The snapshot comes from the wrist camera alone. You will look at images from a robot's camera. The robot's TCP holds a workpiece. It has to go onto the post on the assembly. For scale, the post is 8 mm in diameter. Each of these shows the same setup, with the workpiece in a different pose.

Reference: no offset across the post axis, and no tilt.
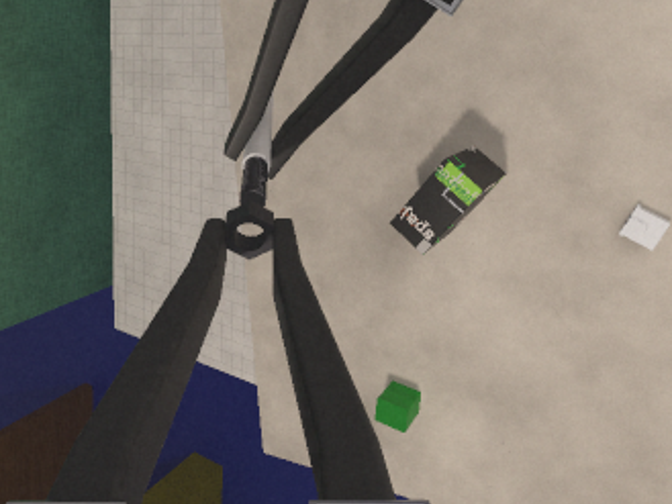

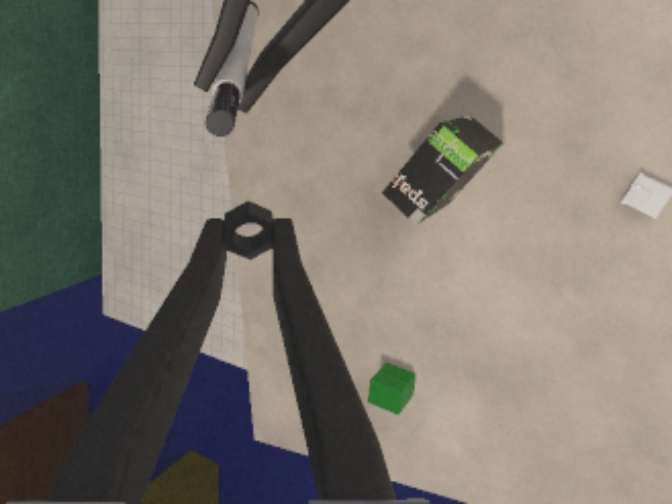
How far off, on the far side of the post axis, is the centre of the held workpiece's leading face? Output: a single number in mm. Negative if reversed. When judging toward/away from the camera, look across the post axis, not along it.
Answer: +25
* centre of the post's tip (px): [219, 124]
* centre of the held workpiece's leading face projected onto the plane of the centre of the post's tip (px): [249, 210]
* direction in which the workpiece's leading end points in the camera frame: [-0.12, -0.43, 0.90]
